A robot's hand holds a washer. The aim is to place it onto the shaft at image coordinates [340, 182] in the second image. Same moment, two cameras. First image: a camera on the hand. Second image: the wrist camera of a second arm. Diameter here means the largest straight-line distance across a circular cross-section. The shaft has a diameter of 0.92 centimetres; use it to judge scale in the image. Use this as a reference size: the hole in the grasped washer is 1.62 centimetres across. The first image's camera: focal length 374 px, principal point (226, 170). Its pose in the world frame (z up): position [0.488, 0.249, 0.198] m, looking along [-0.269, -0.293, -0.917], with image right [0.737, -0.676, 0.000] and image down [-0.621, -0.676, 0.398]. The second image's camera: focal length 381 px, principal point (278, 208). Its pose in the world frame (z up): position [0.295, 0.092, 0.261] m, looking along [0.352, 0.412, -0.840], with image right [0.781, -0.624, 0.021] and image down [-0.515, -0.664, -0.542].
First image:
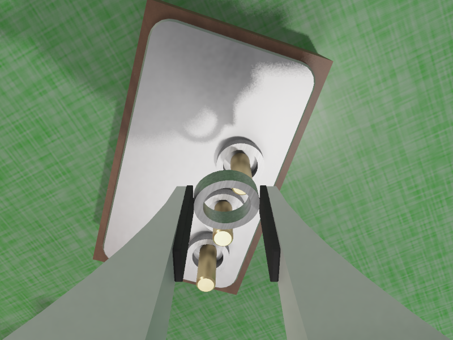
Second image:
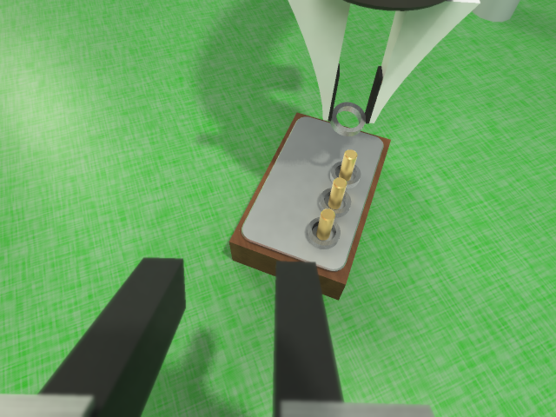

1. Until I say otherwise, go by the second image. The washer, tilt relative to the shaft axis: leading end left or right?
left
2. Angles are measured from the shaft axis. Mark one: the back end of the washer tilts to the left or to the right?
right
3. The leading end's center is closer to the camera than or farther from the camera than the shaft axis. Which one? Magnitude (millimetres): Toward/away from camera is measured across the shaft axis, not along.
32.7 mm farther
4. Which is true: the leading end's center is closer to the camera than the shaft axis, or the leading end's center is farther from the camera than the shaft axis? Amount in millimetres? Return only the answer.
32.7 mm farther
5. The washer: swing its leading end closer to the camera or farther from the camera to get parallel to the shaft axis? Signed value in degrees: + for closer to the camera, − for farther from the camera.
+12.8
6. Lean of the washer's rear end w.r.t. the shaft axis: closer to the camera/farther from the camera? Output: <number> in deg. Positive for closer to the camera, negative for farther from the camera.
+12.8
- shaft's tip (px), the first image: (222, 238)
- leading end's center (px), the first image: (225, 194)
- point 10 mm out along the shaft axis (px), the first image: (222, 252)
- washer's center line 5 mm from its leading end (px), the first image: (226, 204)
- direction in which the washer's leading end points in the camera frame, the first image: [-0.08, -0.61, 0.79]
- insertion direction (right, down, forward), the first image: [0.00, -0.40, 0.92]
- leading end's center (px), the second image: (346, 121)
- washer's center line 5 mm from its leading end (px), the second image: (348, 117)
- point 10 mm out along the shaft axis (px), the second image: (342, 173)
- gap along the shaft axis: 22.5 mm
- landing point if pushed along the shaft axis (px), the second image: (341, 145)
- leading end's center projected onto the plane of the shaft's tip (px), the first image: (225, 169)
